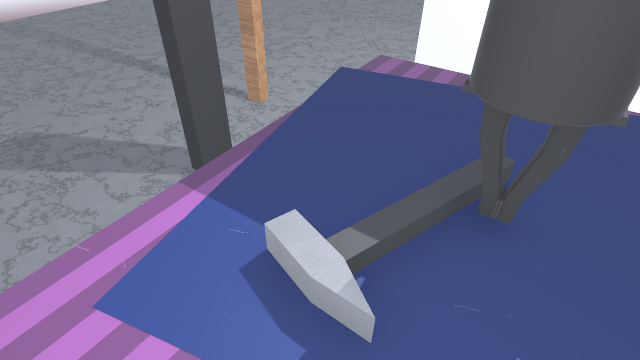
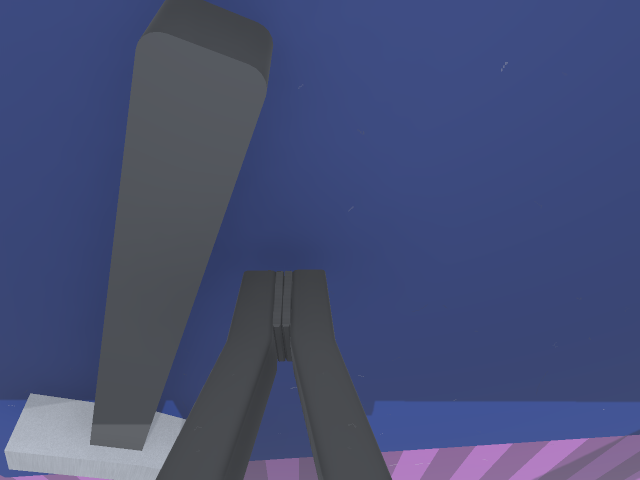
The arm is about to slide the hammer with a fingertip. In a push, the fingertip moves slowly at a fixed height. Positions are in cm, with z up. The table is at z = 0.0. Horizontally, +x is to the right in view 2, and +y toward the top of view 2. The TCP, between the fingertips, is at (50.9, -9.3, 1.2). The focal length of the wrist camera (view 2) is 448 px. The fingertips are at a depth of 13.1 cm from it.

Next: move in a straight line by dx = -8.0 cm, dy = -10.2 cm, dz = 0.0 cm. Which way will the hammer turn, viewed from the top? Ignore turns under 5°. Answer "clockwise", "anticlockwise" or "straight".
anticlockwise

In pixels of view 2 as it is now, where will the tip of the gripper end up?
(120, 430)

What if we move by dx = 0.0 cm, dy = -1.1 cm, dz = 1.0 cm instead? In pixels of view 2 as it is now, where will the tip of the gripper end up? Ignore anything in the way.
(286, 341)
